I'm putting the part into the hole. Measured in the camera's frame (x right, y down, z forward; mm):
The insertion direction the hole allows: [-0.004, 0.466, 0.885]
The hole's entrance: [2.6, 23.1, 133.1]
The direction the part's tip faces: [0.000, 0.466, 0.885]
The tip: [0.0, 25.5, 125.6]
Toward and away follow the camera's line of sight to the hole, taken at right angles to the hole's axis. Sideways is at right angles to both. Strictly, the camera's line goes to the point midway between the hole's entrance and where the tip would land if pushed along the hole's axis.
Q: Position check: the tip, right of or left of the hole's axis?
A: Left
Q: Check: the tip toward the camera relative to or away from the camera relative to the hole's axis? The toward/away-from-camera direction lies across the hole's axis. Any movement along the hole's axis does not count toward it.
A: Toward
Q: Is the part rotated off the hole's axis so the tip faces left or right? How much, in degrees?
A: 0°
